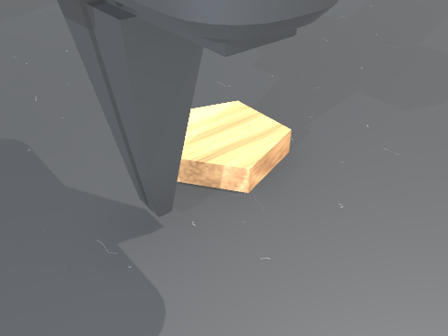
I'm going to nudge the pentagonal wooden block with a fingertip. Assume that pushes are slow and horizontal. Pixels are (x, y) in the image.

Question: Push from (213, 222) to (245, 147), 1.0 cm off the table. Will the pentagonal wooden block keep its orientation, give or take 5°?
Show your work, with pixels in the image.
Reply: In the image, it goes mostly up.
The center of mass is at (221, 143).
The push's line passes right of the center of mass.
Pushing up, right of the center of mass, turns it counterclockwise.
Answer: No
